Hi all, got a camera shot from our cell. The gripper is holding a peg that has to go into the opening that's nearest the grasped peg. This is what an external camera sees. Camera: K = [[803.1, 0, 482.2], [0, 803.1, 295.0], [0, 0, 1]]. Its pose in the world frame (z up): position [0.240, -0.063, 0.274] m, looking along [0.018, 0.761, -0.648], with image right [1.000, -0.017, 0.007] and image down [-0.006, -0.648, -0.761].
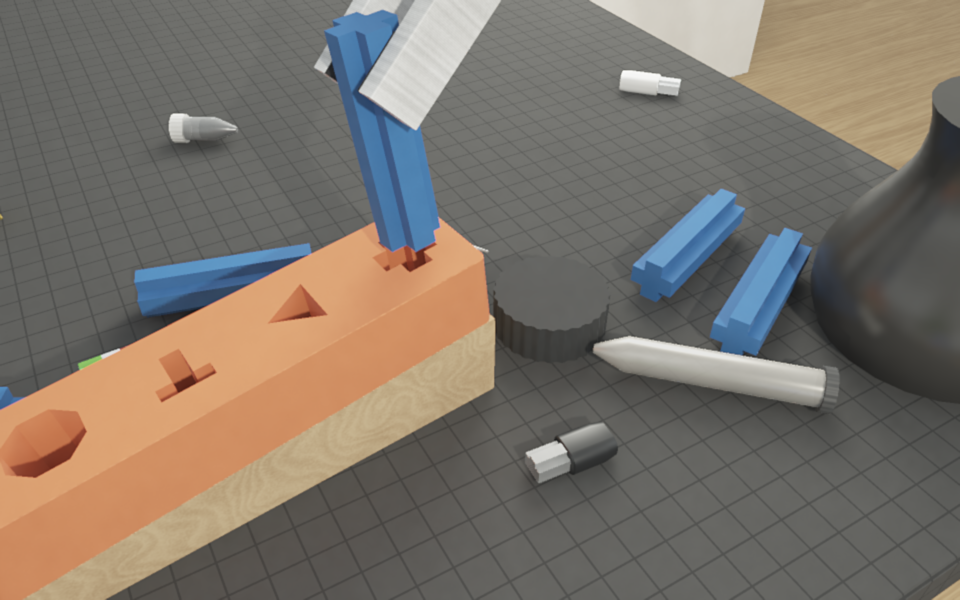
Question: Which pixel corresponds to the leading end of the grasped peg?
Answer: x=410, y=235

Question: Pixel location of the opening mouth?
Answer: x=404, y=251

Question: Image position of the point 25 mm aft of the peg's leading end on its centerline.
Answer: x=397, y=180

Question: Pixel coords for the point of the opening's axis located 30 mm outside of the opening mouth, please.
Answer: x=393, y=191

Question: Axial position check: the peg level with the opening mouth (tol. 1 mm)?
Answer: No

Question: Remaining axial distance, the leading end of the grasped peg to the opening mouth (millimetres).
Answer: 8.2 mm

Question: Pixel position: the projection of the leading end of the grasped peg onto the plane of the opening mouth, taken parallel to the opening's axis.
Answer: x=413, y=250

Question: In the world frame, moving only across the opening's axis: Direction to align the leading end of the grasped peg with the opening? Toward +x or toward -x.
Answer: -x

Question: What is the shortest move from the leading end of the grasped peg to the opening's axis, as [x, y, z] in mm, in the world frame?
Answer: [-3.4, 0.2, -0.3]

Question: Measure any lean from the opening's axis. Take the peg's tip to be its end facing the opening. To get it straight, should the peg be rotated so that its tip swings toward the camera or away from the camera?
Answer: Away from the camera

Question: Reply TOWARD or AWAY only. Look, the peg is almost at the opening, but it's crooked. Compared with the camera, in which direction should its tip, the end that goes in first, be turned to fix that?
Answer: AWAY

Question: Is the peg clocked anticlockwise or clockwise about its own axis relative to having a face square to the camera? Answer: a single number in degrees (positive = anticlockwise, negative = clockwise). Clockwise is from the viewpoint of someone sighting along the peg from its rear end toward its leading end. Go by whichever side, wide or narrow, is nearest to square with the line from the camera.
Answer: 25

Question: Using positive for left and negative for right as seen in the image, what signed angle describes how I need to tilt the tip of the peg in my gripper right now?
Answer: 2°

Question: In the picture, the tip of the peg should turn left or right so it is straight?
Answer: left

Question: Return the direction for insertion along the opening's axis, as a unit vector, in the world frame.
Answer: [0.09, 0.06, -0.99]

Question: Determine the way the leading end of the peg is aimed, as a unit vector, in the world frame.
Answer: [0.14, -0.04, -0.99]
